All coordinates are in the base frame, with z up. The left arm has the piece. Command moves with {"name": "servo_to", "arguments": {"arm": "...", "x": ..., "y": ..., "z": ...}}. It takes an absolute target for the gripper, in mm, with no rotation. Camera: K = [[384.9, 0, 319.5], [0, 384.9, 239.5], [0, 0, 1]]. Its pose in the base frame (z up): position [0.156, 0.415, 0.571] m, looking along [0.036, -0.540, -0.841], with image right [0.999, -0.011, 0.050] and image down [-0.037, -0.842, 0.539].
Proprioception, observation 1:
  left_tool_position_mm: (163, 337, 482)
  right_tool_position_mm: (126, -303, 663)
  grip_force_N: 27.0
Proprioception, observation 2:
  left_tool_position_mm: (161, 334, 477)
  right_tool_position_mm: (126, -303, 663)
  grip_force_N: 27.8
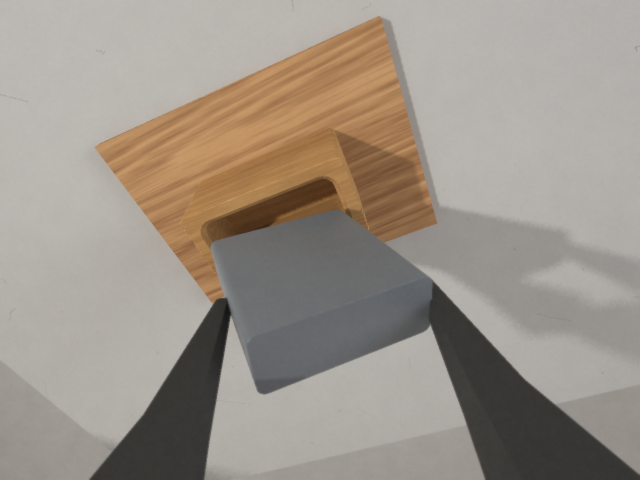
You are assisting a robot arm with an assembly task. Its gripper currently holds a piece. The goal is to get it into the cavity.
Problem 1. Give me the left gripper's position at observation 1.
(163, 337, 482)
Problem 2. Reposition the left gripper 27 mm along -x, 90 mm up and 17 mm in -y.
{"name": "servo_to", "arguments": {"arm": "left", "x": 134, "y": 317, "z": 567}}
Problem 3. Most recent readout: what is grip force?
27.8 N
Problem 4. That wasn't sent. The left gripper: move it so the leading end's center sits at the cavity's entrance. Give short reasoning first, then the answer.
Now at (161, 334, 477)
Move by (-3, 1, -13)
x: 161 - 3 = 158
y: 334 + 1 = 335
z: 477 - 13 = 464
So: {"name": "servo_to", "arguments": {"arm": "left", "x": 158, "y": 335, "z": 464}}
